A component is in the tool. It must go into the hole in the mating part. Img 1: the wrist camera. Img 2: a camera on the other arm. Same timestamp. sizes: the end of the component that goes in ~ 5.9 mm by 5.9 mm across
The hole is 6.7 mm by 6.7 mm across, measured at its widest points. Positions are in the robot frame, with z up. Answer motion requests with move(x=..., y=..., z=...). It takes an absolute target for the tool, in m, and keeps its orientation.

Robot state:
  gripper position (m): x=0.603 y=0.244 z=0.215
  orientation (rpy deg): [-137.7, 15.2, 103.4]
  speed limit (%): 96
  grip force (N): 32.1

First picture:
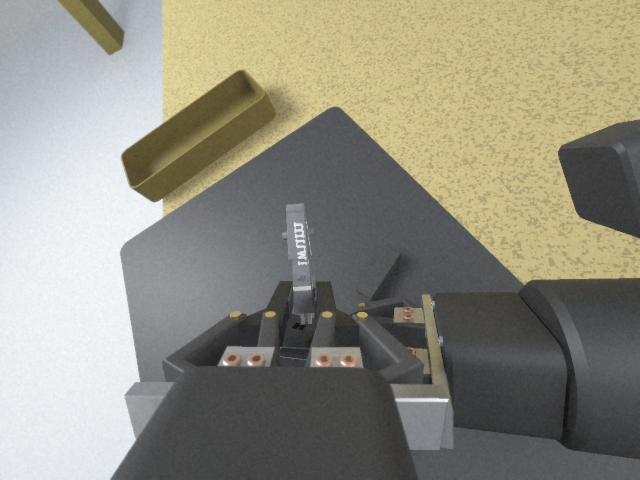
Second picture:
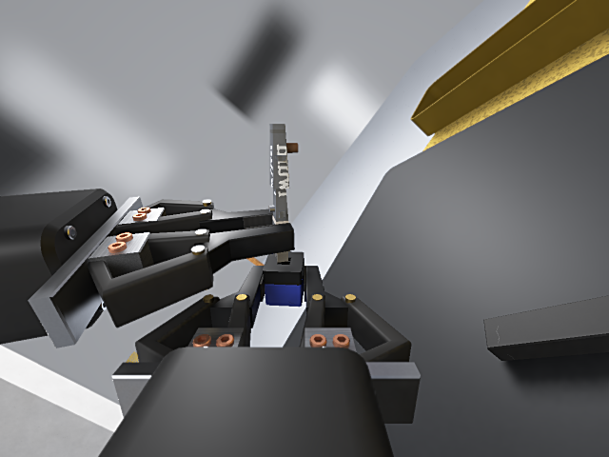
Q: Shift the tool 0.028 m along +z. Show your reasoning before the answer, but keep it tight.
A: Now at x=0.603 y=0.244 z=0.215
Move by x=0.000 y=0.000 z=0.028
x: 0.603 + 0.000 = 0.603
y: 0.244 + 0.000 = 0.244
z: 0.215 + 0.028 = 0.243
So: move(x=0.603, y=0.244, z=0.243)
